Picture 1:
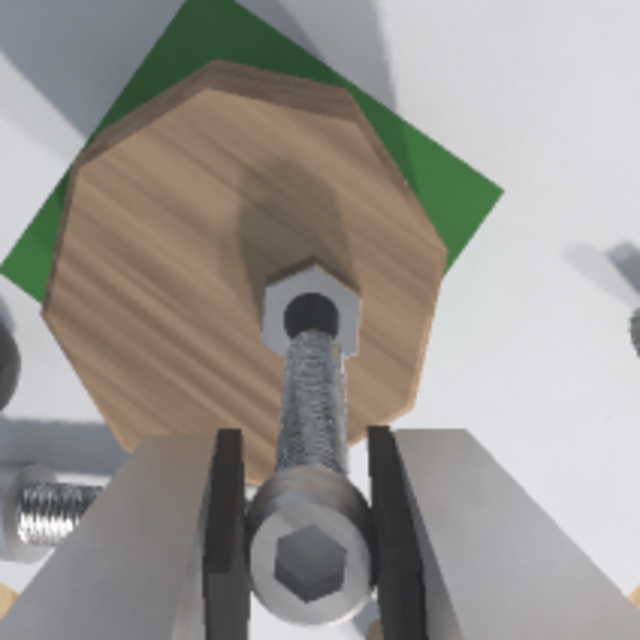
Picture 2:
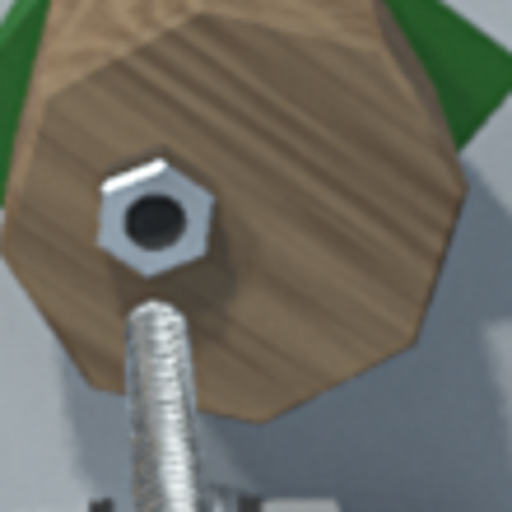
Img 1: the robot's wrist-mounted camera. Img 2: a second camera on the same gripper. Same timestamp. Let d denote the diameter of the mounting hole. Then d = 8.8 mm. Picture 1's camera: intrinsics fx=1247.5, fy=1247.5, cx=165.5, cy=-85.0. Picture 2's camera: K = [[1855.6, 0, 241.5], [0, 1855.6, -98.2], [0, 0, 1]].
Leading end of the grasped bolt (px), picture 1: [314, 358]
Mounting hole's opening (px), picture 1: [311, 321]
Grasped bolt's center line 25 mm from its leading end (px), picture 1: [313, 430]
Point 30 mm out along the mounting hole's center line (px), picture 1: [318, 389]
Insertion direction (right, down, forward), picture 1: [0.09, 0.03, 1.00]
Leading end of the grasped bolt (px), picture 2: [156, 330]
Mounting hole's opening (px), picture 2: [154, 222]
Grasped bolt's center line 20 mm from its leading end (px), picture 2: [163, 421]
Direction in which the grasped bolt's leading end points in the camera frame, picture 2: [-0.08, -0.29, 0.95]
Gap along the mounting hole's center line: 0.0245 m
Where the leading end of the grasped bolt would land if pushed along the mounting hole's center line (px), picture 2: [156, 237]
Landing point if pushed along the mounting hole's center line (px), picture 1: [309, 306]

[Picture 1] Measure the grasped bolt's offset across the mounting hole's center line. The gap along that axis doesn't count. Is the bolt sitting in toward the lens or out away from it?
in
